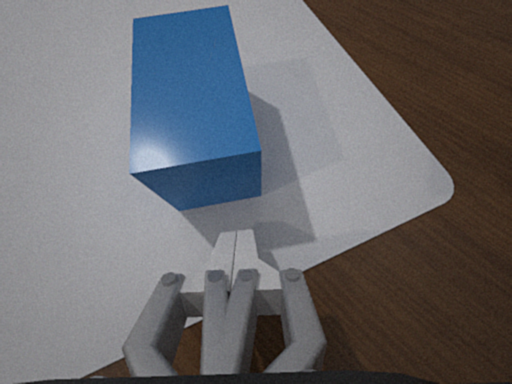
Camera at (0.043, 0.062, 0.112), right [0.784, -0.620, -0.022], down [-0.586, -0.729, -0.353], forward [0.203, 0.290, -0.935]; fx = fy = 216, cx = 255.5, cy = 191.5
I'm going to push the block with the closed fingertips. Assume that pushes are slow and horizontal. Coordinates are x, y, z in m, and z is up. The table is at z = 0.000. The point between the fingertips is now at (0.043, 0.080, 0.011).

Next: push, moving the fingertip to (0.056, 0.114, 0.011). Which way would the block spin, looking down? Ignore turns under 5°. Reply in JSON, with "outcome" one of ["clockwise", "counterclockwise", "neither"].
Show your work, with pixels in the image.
The push goes from (238, 241) to (219, 172).
In the image, it goes mostly up.
The center of mass is at (202, 114). Projected to the push's height, it's at (207, 130).
The push's line passes through the center of mass.
Pushing up, through the center of mass, slides it with almost no turn.
Answer: {"outcome": "neither"}
